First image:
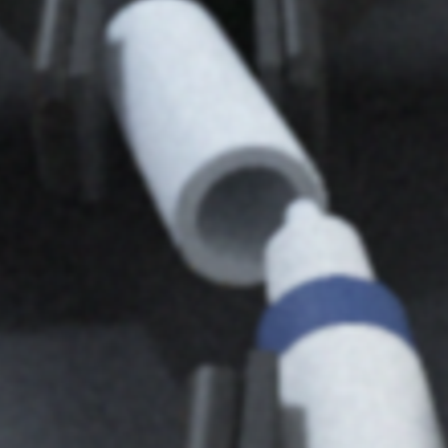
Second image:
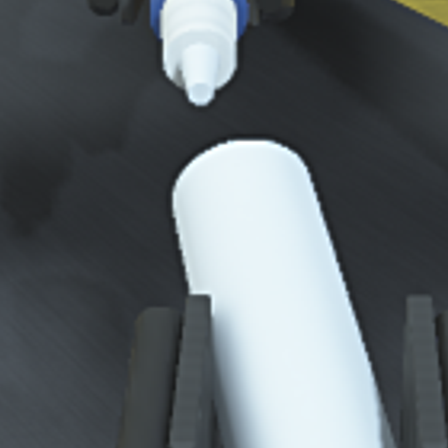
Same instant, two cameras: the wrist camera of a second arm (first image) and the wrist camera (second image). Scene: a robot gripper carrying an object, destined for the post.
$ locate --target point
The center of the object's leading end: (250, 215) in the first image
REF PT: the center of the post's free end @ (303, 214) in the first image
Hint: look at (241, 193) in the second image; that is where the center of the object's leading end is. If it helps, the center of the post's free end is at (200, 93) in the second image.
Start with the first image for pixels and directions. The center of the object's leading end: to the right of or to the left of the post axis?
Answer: left
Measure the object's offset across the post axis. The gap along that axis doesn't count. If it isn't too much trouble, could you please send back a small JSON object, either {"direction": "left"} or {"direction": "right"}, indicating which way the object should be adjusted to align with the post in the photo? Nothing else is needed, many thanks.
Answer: {"direction": "right"}
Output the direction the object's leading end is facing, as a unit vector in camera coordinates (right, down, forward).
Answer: [0.28, 0.52, -0.81]
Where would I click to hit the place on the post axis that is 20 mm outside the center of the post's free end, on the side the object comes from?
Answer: (274, 94)
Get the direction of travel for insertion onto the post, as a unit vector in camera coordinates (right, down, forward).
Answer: [0.15, 0.63, -0.77]
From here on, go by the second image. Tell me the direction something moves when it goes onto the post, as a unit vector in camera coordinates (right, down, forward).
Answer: [-0.06, -0.65, 0.75]
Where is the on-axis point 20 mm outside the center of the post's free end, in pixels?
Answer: (203, 217)
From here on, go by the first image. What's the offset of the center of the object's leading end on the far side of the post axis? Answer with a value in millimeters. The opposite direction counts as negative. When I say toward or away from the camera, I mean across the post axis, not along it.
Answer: 5
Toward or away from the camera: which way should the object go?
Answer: Toward the camera
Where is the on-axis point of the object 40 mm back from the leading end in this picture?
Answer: (161, 60)
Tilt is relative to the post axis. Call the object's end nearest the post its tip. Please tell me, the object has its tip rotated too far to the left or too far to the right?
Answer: Too far to the right.
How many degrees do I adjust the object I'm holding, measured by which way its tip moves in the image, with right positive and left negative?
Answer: -8.4°
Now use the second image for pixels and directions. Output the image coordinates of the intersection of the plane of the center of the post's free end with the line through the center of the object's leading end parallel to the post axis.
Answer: (237, 139)
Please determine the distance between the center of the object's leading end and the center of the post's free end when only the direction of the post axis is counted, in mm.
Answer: 9 mm
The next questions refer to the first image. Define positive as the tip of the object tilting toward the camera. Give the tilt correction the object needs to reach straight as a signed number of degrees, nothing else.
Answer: -5.3
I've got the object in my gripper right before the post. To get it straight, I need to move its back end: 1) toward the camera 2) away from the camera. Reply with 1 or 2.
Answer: 1
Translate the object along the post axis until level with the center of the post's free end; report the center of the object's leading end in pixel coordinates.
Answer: (261, 276)
